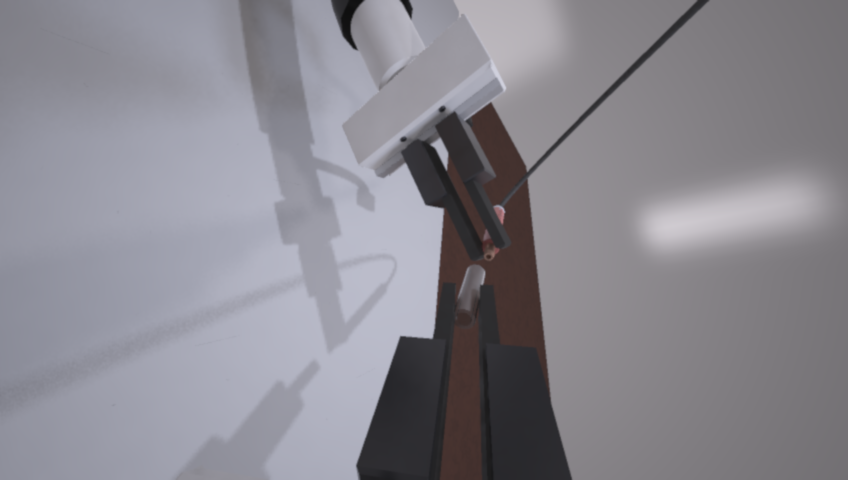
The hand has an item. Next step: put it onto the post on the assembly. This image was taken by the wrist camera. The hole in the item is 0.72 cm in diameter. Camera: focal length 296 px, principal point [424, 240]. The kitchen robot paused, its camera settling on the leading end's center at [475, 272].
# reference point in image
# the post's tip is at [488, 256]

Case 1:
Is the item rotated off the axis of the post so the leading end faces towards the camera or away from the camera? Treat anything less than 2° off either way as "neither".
neither

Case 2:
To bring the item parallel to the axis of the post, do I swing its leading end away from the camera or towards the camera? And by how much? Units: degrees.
0°

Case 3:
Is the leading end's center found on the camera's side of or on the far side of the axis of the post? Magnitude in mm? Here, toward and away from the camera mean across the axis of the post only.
6 mm to the far side

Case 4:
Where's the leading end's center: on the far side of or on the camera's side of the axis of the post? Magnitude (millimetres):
6 mm to the far side

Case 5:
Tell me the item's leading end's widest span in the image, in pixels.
18

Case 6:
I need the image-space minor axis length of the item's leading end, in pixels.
16

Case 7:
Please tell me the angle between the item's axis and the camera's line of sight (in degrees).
28

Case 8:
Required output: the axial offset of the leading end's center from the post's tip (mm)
13

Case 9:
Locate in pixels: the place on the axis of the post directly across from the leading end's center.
[486, 265]

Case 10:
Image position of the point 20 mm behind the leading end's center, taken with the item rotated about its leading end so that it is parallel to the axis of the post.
[471, 289]

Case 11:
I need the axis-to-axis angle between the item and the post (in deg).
0
